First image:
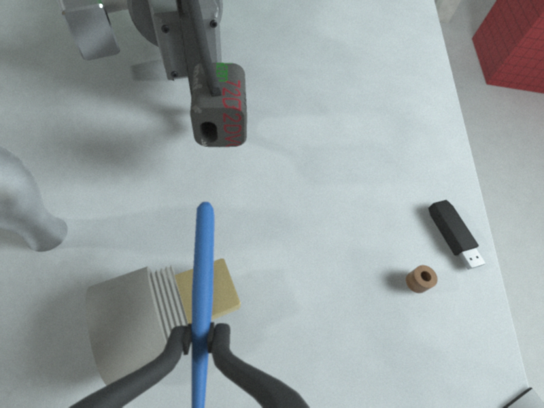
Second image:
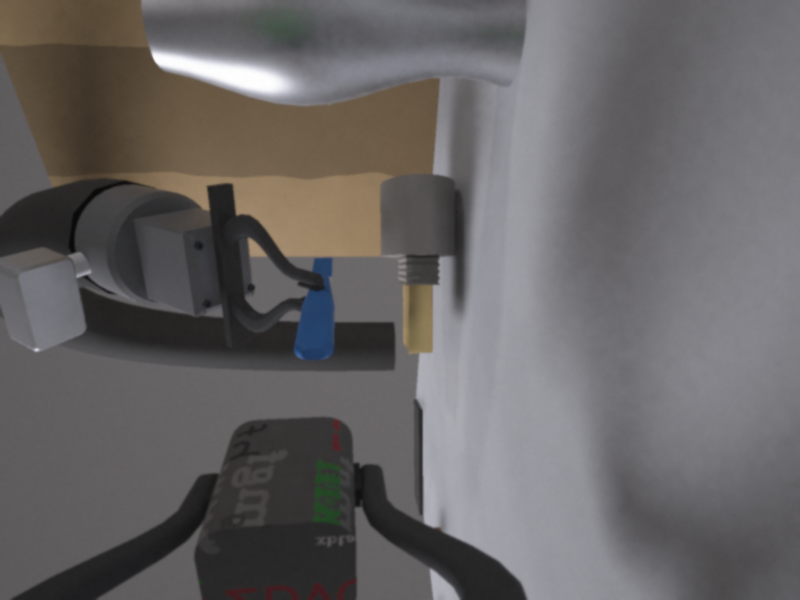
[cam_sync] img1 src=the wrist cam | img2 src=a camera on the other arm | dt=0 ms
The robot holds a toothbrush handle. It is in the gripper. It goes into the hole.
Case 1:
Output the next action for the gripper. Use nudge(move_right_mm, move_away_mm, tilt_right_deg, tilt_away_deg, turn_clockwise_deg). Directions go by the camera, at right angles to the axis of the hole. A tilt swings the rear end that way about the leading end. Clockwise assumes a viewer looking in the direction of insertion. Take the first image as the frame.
nudge(0.0, 0.0, 0, 0, 0)
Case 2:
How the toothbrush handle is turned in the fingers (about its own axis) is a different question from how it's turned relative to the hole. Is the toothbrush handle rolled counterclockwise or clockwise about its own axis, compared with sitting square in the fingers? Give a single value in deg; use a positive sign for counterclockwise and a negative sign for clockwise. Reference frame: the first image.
0
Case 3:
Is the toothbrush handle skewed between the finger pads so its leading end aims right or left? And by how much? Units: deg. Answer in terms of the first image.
0 deg
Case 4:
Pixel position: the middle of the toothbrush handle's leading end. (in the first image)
[206, 206]
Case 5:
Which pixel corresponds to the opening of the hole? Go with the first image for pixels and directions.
[208, 132]
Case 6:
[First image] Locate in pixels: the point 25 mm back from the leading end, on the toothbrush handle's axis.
[204, 251]
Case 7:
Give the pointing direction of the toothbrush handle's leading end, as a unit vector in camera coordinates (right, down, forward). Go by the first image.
[-0.08, -0.84, 0.54]
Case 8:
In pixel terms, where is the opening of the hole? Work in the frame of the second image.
[303, 441]
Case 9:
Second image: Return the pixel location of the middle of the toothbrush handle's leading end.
[313, 354]
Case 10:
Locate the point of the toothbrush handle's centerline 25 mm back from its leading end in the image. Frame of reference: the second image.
[316, 326]
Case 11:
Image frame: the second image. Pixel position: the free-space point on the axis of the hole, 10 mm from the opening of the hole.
[306, 420]
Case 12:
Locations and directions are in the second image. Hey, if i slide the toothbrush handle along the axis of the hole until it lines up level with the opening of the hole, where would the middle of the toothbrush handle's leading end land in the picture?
[303, 441]
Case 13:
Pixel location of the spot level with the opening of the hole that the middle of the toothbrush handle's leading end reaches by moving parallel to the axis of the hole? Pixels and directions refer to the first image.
[208, 132]
